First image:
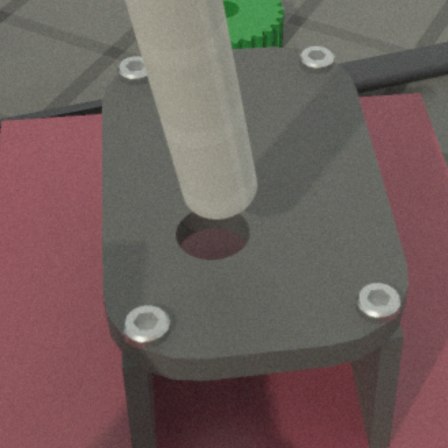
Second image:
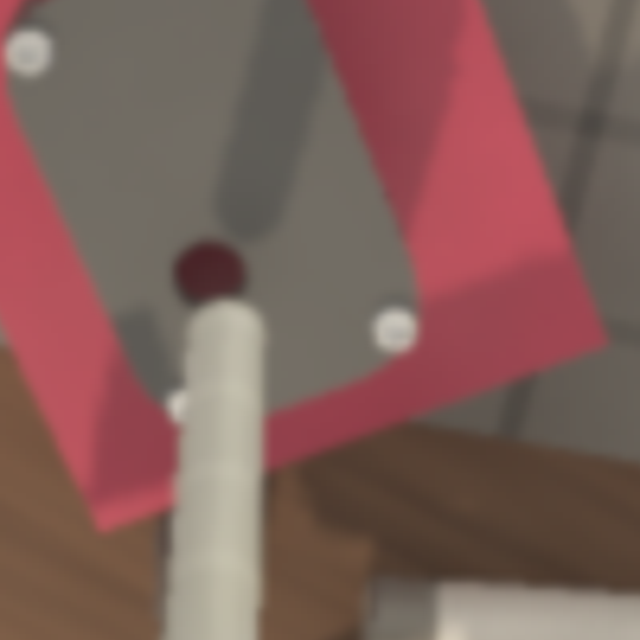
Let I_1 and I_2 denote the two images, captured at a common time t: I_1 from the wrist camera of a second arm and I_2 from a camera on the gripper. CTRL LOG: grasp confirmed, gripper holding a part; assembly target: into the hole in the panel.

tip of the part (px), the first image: (219, 187)
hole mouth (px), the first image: (213, 232)
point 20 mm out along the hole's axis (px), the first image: (209, 123)
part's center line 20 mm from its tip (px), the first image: (197, 93)
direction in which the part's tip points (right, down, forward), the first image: [0.02, 0.59, 0.81]
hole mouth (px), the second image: (209, 276)
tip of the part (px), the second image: (226, 331)
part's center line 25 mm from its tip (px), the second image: (220, 459)
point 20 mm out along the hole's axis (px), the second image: (208, 332)
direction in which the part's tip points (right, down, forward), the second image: [0.04, -0.55, 0.84]
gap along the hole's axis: 12 mm
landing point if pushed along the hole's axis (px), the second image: (226, 298)
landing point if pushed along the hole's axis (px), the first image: (221, 251)
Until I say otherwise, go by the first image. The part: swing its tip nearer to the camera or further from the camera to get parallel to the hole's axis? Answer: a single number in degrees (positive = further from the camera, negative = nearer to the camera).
-14
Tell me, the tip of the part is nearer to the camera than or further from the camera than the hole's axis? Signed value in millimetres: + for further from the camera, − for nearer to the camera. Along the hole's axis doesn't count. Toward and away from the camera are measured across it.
-4
